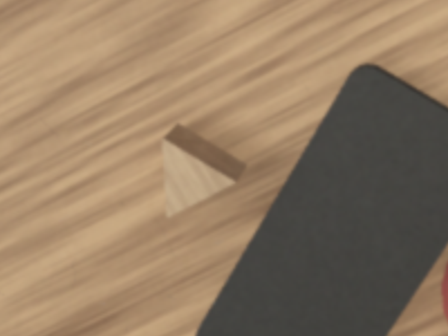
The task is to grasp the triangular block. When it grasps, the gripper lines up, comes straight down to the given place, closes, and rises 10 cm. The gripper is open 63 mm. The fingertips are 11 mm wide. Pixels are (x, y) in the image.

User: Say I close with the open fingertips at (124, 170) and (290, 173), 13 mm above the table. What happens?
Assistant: It's held firmly, and lifts cleanly.
